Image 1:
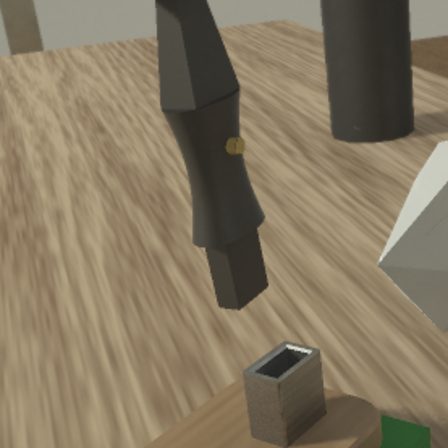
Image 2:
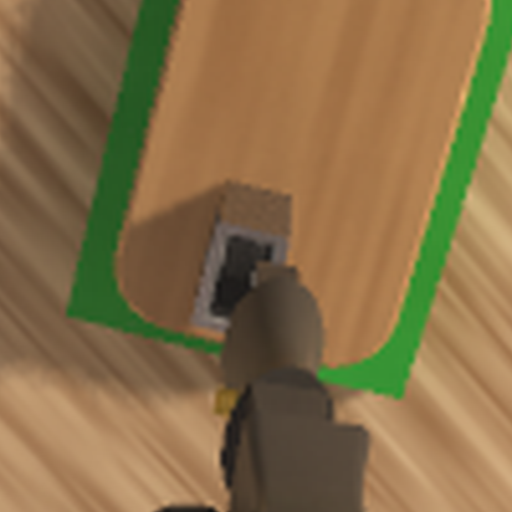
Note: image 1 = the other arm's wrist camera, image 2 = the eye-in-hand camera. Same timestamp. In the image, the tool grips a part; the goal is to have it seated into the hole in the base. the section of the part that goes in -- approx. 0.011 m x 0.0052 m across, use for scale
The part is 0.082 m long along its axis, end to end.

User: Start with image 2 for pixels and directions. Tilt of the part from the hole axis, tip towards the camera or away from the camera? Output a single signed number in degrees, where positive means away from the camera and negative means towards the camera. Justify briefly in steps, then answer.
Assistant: Tip at (269, 302)
50 mm back along its center line: (281, 483)
If it were straight, that would be at (253, 500)
The difference has a component of 19.3 px towards the camera
At about 8.53 px/mm, that's 19.3 / 8.53 = 2.3 mm
Its rear end leans asin(2.3 / 50) = 3° that way, so its tip points away from the camera
Final answer: 3
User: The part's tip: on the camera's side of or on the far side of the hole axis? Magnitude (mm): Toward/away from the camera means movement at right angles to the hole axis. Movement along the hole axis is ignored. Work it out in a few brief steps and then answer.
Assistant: Image 2: tip at (269, 302), hole at (240, 282)
Image 1: tip at (244, 297), hole at (281, 360)
Let g be the gap along the axis, d the offset away from image 2's camera, and s the offset to the right in image 2
s ≈ 4.0 mm
In image 2 it looks 2.0 mm out along the axis: 0.4 g + 0.92 d - 0.02 s = 2.0
In image 1 it looks 13.8 mm out along the axis: 0.88 g + 0.41 d + 0.25 s = 13.8
Solving: g = 16.9 mm, d = -5.1 mm
Final answer: camera's side, 5.1 mm
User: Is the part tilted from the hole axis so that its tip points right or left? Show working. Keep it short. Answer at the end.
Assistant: Tip at (269, 302)
50 mm back along its center line: (281, 483)
If it were straight, that would be at (253, 500)
The difference has a component of 26.4 px right
At about 9.92 px/mm, that's 26.4 / 9.92 = 2.7 mm
Its rear end leans asin(2.7 / 50) = 3° that way, so its tip points left
Final answer: left
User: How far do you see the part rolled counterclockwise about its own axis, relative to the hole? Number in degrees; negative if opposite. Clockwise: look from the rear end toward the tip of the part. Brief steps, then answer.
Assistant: Across its tip, its midline runs from (250, 299) to (288, 305)
Matched to the hole, that would run from (250, 297) to (288, 306)
So it's rolled about 4° counterclockwise
Final answer: 4
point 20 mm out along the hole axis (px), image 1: (271, 276)
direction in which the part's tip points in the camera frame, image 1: [0.14, 0.88, 0.45]
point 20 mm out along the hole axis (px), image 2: (232, 345)
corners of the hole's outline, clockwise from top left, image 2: (228, 236), (274, 248), (252, 327), (207, 316)
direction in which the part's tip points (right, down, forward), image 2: [-0.08, -0.24, 0.97]
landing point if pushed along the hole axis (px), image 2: (273, 251)
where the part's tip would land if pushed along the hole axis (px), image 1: (254, 369)
